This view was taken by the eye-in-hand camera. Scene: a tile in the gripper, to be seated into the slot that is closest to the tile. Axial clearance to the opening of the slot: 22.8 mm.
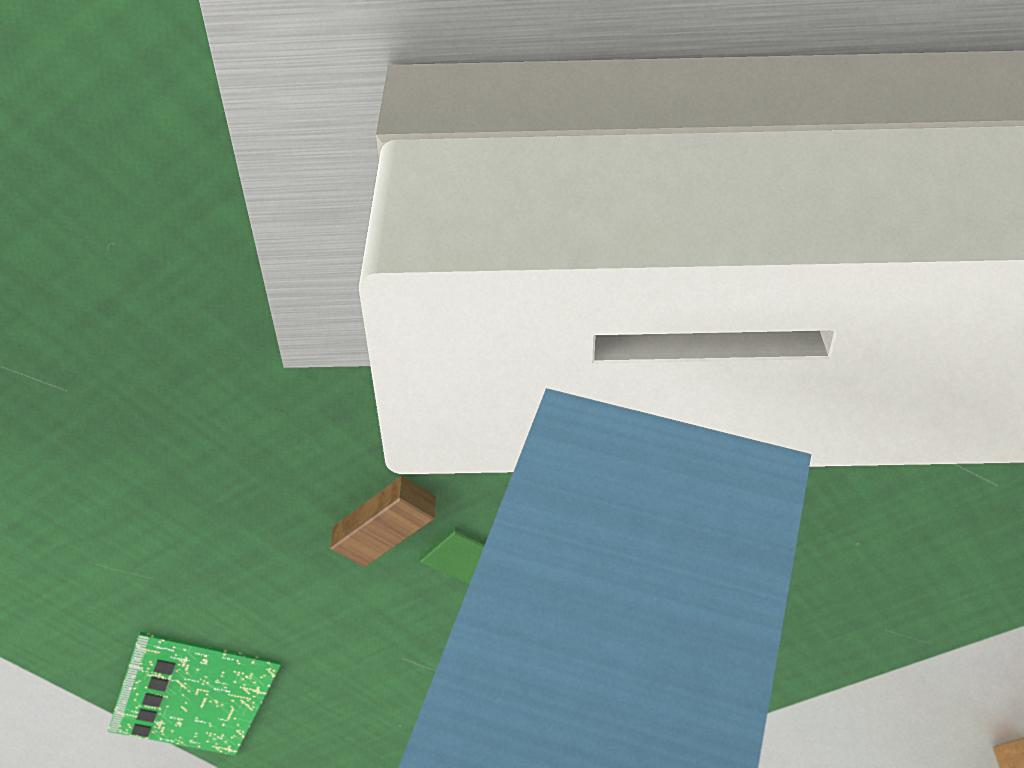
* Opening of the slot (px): (713, 347)
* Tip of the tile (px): (673, 429)
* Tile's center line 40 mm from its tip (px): (594, 712)
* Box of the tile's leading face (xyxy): [545, 387, 811, 472]
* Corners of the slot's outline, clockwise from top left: (595, 336), (835, 331), (828, 357), (594, 361)
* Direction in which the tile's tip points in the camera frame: [0.31, -0.73, 0.61]
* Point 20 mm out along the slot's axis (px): (734, 443)
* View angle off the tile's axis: 52°
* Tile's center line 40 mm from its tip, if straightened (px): (720, 708)
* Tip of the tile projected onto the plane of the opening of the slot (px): (655, 318)
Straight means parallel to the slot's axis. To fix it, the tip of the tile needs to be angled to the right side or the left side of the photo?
It needs to be angled to the left side.
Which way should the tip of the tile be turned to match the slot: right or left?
Left
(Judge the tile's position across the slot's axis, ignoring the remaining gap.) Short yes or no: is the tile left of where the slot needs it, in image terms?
Yes
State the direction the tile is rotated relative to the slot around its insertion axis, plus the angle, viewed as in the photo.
clockwise, 3°
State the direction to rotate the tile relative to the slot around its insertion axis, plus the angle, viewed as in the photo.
counterclockwise, 3°
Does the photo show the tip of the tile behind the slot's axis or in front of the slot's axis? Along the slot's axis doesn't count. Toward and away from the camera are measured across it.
In front
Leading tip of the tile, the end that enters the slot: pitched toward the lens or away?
Toward the lens
